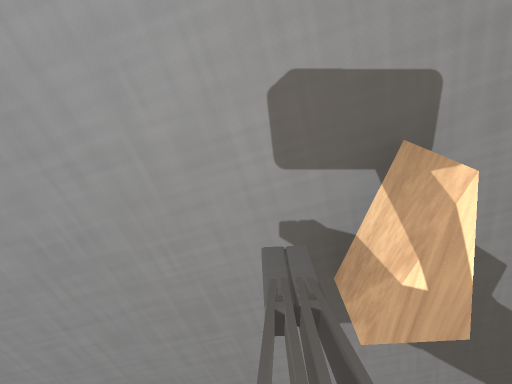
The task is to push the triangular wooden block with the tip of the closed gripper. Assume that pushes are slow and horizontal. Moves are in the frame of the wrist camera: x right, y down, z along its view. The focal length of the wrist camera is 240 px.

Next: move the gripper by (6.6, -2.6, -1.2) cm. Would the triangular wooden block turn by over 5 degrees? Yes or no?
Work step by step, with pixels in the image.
The push goes from (284, 255) to (475, 189).
In the image, it goes mostly right.
The center of mass is at (403, 264). Projected to the push's height, it's at (416, 281).
The push's line passes above the center of mass.
Pushing right, above the center of mass, turns it clockwise.
Answer: Yes

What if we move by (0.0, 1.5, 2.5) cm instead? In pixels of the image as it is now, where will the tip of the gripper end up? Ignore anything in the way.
(278, 271)
